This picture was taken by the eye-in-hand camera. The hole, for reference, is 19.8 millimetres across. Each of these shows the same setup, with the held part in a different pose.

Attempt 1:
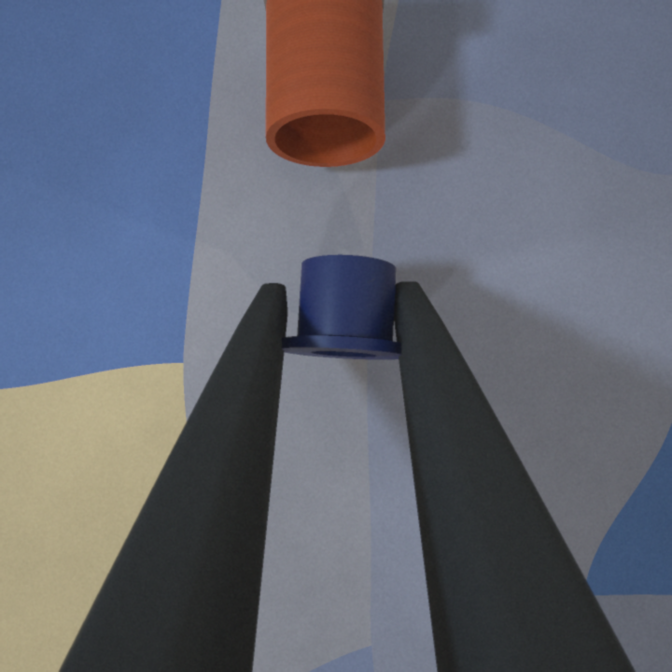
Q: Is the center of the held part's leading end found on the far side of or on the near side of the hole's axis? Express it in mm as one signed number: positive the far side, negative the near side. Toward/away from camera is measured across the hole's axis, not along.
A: -0.3
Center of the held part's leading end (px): (348, 267)
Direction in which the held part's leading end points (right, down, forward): [0.06, -0.99, 0.11]
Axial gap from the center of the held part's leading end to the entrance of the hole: 25.3 mm

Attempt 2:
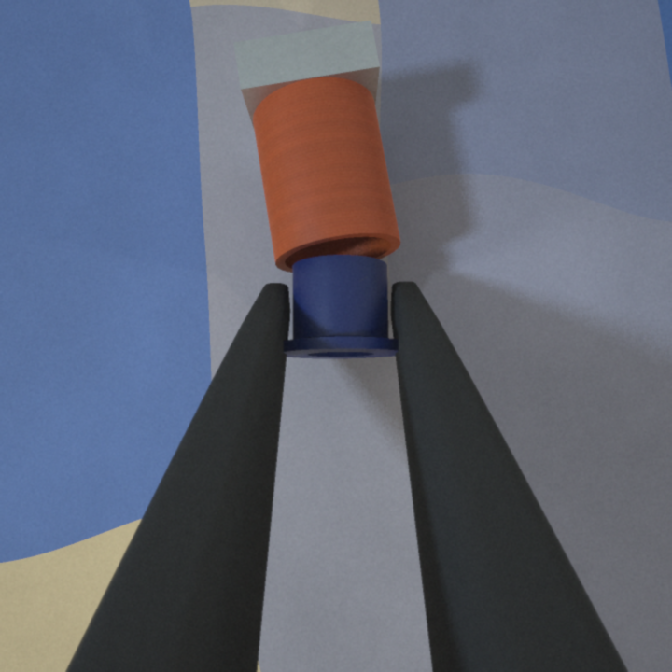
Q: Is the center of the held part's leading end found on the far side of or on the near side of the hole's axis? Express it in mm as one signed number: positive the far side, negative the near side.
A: 3.0
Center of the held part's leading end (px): (339, 267)
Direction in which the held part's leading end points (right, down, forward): [-0.01, -0.99, 0.11]
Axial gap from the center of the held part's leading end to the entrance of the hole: 1.5 mm

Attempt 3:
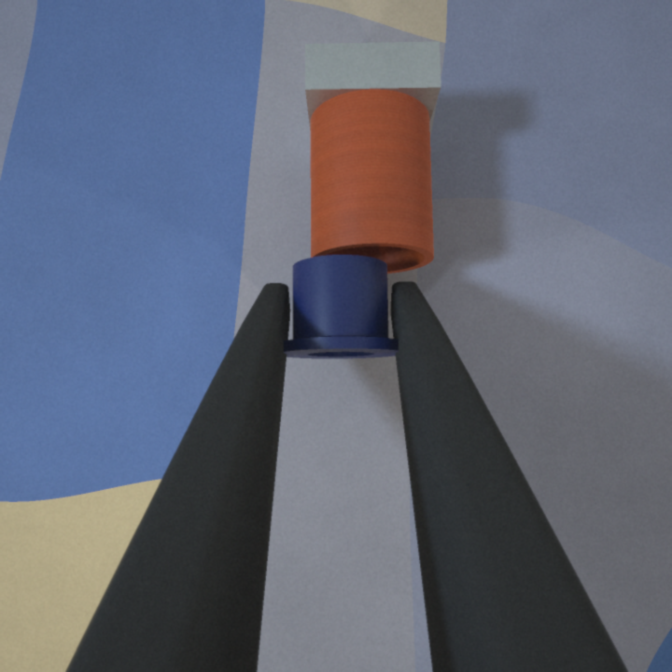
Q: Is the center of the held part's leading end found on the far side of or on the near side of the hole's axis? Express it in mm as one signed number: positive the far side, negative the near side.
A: -0.8
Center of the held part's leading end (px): (339, 267)
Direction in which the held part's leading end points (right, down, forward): [-0.01, -0.99, 0.11]
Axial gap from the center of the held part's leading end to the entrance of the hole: 1.3 mm

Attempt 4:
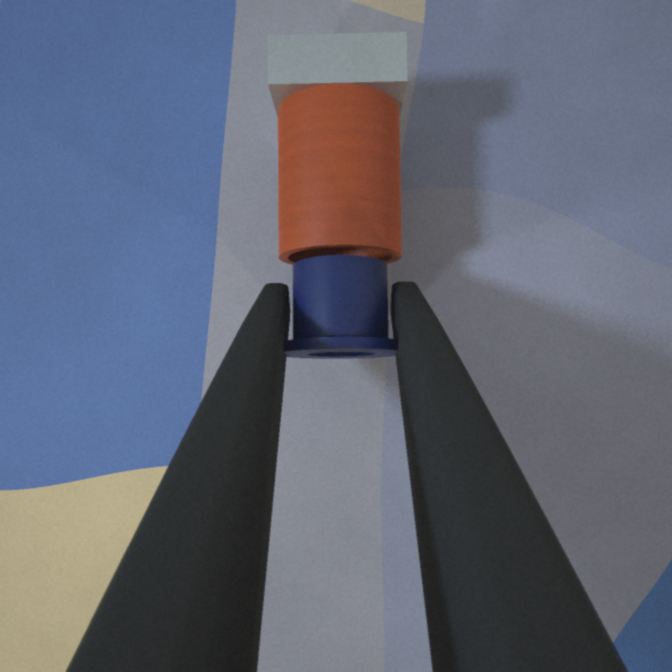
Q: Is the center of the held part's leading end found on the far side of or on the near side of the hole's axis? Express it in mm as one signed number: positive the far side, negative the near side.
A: 0.0
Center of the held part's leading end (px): (339, 267)
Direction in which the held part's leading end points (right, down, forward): [-0.01, -0.99, 0.11]
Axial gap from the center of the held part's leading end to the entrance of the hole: 1.7 mm

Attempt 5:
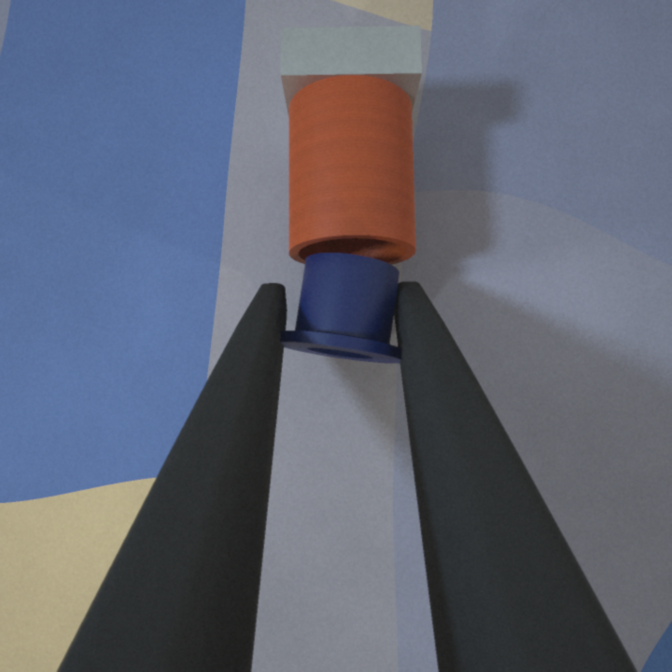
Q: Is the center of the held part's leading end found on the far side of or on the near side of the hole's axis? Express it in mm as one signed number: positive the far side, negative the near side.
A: 3.1
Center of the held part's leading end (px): (352, 267)
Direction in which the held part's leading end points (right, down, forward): [0.14, -0.98, 0.12]
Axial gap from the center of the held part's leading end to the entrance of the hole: 1.7 mm

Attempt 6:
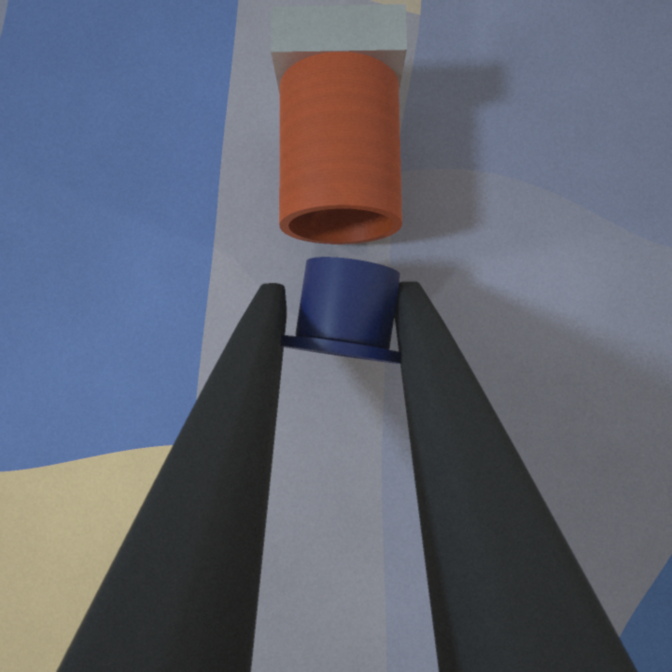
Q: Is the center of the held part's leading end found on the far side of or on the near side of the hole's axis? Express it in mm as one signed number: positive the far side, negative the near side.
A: 0.2
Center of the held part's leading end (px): (353, 268)
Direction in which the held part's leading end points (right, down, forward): [0.14, -0.99, 0.05]
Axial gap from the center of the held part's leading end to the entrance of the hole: 8.1 mm

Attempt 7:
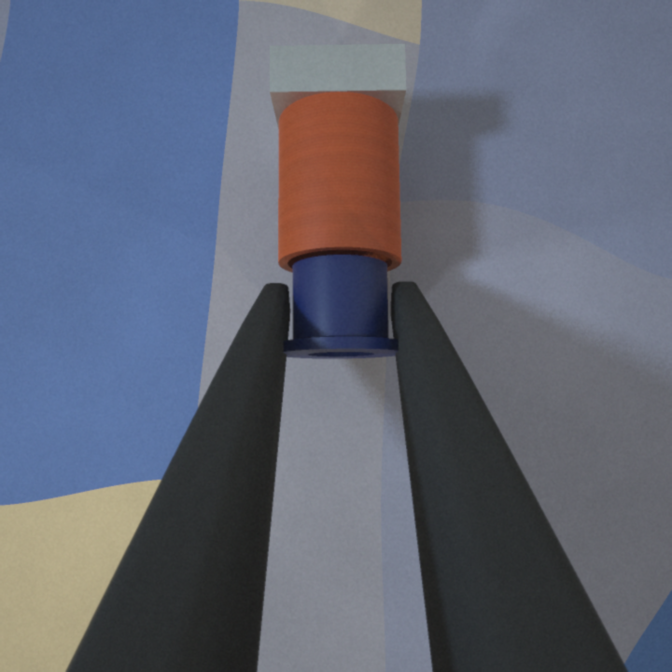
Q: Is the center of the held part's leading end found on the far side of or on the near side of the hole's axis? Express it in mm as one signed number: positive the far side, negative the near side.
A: 0.0
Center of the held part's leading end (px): (339, 267)
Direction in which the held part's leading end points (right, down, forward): [-0.01, -0.99, 0.11]
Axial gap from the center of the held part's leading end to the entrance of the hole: 0.6 mm

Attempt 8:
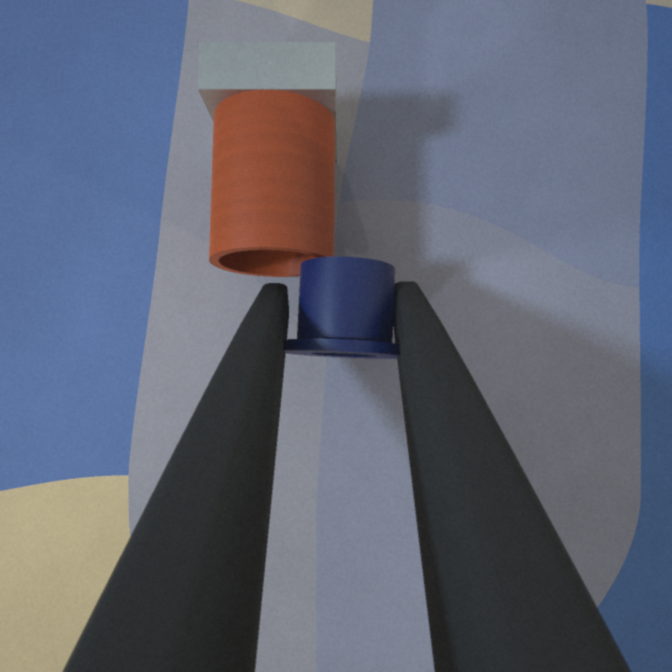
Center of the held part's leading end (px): (347, 267)
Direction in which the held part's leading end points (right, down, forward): [0.05, -1.00, 0.08]
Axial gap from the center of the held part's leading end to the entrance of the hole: 0.5 mm
